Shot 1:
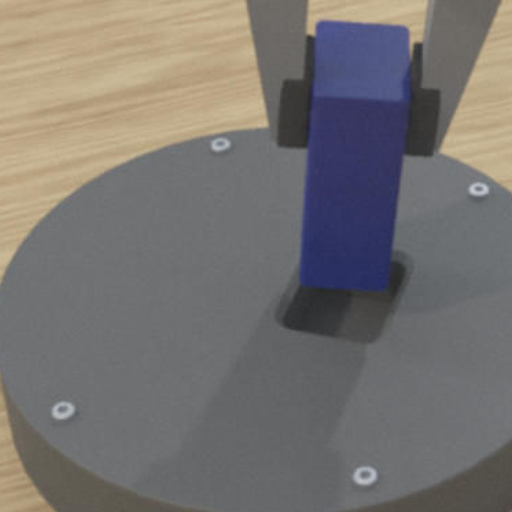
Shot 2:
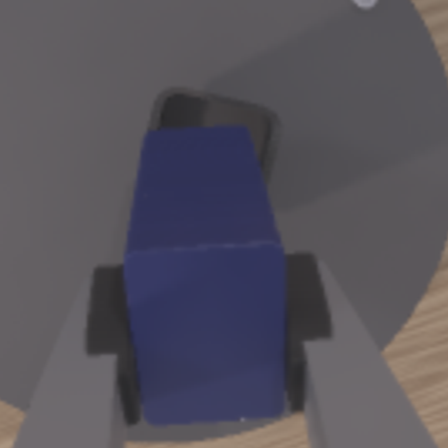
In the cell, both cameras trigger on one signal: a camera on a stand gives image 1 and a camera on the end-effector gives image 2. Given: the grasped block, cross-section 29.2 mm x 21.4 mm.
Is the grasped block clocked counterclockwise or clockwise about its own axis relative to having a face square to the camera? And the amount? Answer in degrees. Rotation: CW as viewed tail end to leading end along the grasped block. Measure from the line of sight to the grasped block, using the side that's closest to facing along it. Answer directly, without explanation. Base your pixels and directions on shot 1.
counterclockwise, 3°
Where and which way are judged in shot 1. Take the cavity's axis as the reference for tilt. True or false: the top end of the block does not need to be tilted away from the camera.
False
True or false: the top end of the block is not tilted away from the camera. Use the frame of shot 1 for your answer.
True
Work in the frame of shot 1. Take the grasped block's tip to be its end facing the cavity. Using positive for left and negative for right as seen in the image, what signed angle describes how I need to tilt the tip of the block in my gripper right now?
-5°
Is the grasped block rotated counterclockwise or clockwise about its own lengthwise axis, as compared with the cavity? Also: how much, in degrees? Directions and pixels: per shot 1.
counterclockwise, 16°
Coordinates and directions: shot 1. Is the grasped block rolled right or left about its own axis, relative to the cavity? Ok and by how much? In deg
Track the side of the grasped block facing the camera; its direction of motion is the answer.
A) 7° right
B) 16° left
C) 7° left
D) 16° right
D
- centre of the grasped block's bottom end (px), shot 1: (344, 249)
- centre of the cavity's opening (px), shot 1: (345, 288)
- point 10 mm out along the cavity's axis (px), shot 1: (345, 258)
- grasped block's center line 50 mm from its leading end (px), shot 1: (360, 80)
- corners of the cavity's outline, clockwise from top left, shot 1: (317, 240), (410, 257), (375, 340), (278, 321)
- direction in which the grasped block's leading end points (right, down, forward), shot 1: [-0.07, 0.70, 0.71]
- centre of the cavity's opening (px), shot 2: (204, 174)
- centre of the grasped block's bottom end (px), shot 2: (199, 194)
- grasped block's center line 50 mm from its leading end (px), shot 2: (207, 320)
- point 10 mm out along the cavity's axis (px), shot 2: (201, 189)
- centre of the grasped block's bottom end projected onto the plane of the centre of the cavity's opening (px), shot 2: (203, 174)
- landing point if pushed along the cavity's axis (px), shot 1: (344, 289)
